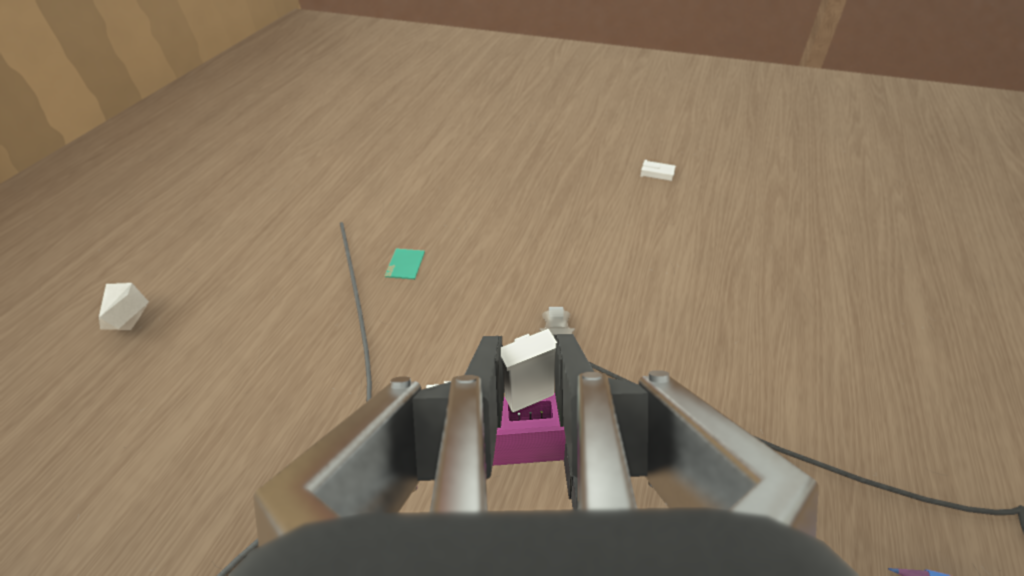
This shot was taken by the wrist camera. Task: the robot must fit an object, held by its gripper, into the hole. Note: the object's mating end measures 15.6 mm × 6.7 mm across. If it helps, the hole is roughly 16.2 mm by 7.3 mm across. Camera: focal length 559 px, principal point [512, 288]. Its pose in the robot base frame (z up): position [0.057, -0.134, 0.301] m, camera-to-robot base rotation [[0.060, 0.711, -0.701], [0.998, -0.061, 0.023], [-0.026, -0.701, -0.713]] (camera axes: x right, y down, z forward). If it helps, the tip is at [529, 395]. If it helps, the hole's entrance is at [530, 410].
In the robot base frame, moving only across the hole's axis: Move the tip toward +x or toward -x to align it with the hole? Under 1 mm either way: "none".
-x
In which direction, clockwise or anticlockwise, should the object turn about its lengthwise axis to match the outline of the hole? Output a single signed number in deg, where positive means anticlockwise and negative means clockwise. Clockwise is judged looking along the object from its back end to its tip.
-21
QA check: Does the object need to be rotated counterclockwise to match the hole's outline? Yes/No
No
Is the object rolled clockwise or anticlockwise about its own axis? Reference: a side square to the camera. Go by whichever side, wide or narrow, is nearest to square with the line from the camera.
anticlockwise
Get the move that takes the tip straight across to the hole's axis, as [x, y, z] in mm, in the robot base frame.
[-4.4, 0.4, 0.3]
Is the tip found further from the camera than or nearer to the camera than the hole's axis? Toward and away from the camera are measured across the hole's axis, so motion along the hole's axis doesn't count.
nearer
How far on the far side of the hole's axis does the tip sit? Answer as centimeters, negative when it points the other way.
-0.44
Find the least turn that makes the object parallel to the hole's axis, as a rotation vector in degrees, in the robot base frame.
[0, 0, 0]
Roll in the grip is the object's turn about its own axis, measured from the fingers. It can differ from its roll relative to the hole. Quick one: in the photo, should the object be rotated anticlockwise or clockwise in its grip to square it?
It should be rotated clockwise in its grip.
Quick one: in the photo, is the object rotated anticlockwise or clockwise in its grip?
It's rotated anticlockwise in its grip.
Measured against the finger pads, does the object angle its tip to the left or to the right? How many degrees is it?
0 deg
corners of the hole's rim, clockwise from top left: [507, 403], [551, 400], [553, 418], [508, 421]
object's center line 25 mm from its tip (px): [528, 354]
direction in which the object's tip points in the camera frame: [0.04, 0.65, 0.76]
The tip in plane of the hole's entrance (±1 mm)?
no
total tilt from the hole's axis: 0 deg
